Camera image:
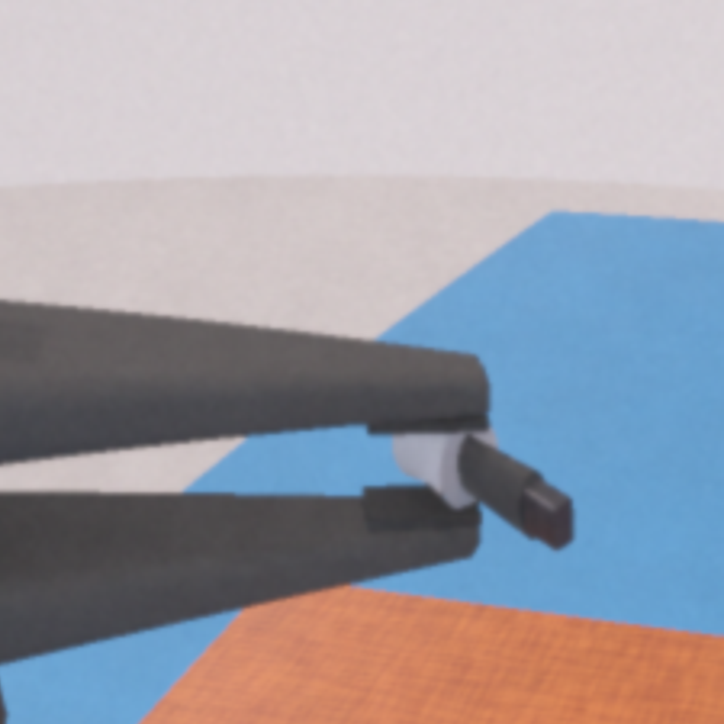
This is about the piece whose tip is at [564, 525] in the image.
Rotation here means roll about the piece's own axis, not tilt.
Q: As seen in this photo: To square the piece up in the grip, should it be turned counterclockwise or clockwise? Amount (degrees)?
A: 11° clockwise
